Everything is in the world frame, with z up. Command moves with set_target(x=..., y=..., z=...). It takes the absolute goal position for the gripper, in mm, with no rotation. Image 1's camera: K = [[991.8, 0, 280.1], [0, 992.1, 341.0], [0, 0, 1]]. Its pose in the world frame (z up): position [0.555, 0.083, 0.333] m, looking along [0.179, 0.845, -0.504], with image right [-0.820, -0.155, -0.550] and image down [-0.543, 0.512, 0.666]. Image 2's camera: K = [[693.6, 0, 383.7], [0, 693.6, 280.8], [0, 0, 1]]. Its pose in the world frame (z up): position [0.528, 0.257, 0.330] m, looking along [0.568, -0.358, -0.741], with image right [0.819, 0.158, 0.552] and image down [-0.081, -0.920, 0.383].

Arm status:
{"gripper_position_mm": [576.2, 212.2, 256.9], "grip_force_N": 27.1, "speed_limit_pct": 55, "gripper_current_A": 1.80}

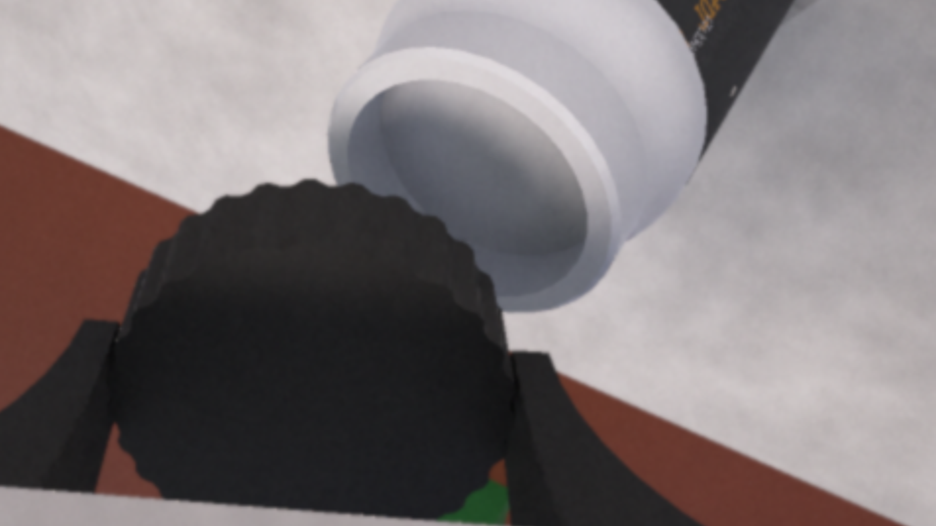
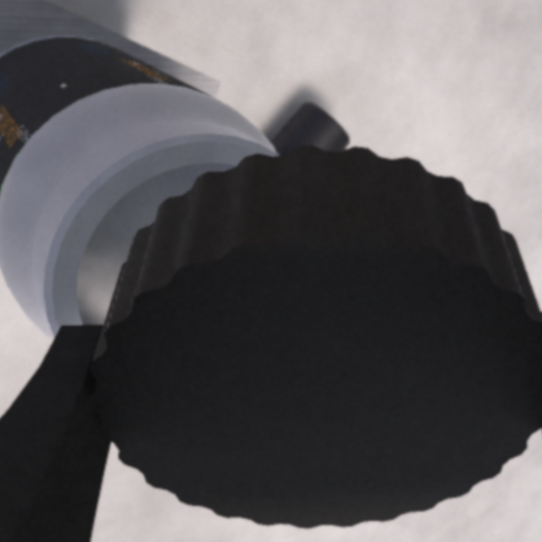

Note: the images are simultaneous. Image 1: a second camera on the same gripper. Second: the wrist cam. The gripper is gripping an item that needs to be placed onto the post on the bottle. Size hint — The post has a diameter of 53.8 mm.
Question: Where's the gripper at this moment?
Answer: [576.2, 212.2, 256.9]

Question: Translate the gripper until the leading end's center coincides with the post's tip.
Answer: set_target(x=571.2, y=204.2, z=221.5)

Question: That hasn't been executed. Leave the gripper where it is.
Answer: set_target(x=576.2, y=212.2, z=256.9)

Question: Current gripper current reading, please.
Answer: 1.80 A
